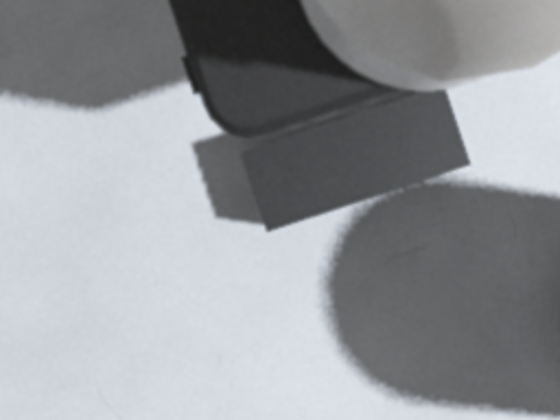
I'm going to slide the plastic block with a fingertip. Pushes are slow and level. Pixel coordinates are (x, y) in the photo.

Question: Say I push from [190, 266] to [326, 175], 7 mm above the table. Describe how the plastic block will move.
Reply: It slides along with almost no turn.
